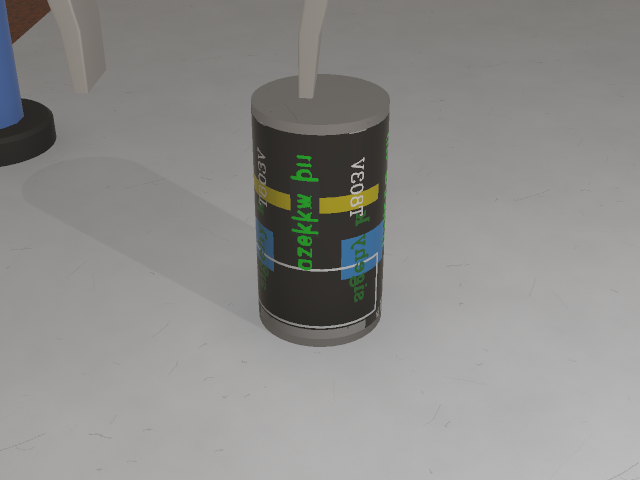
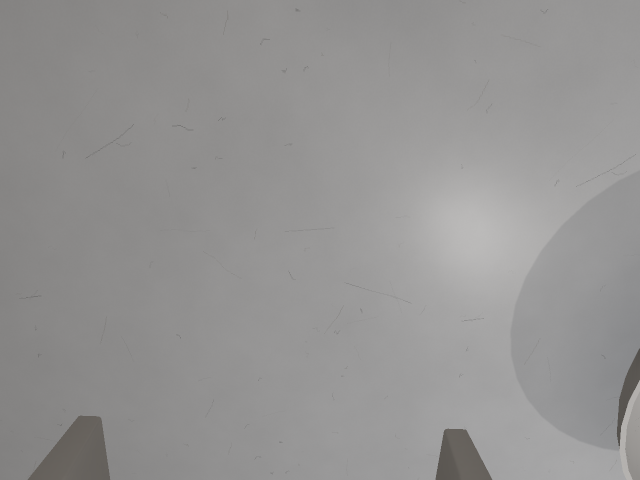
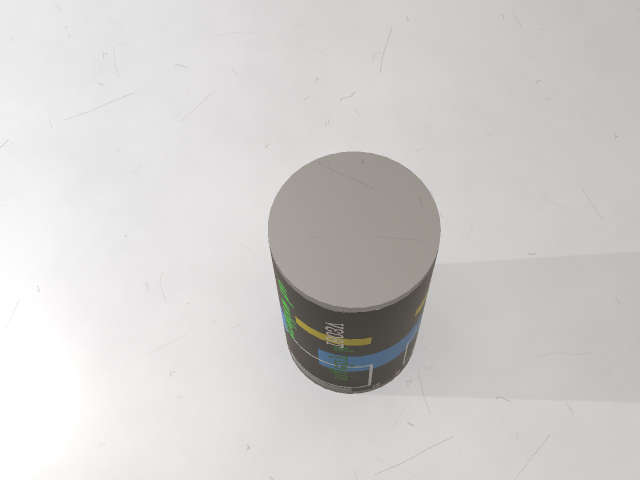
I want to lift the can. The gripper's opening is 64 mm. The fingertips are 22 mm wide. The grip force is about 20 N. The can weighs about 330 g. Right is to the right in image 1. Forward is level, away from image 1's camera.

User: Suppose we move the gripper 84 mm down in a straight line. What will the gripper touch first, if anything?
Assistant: Nothing
